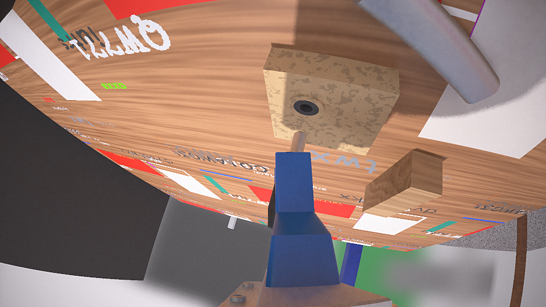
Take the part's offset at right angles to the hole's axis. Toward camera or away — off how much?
3 mm toward the camera.

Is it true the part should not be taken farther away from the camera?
No

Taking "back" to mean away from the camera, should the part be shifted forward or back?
back
